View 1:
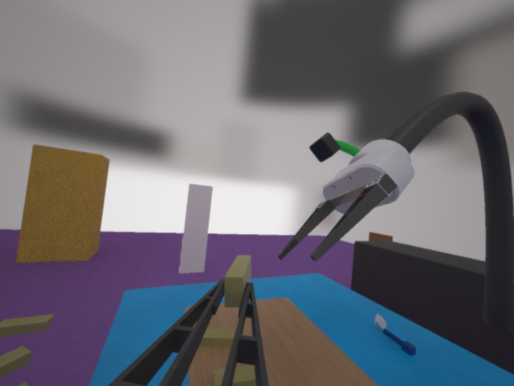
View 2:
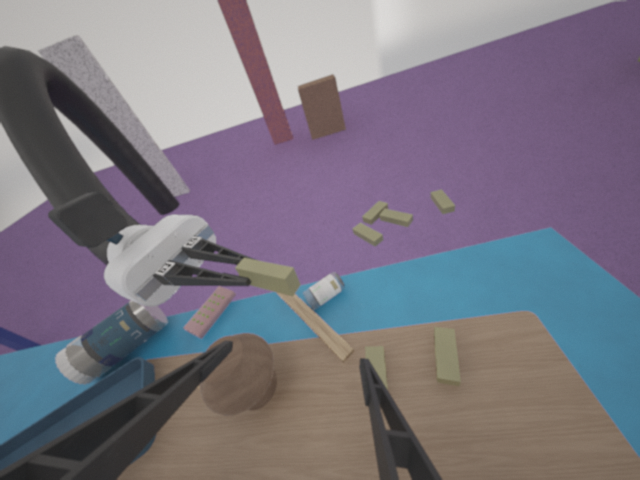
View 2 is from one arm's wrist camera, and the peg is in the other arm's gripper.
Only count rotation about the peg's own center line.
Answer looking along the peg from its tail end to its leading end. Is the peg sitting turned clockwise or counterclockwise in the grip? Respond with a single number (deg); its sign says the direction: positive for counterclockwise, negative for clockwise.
6
